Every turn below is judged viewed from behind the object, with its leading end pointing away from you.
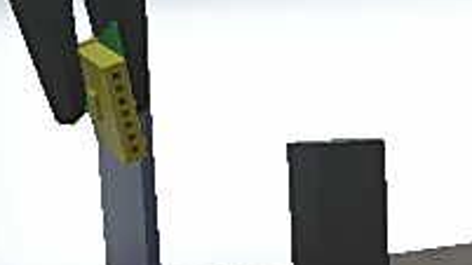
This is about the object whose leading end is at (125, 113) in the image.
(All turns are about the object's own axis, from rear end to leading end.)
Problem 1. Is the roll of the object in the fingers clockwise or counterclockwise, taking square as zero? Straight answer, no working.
clockwise

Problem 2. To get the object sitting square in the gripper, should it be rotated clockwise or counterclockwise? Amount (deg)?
counterclockwise, 22 deg
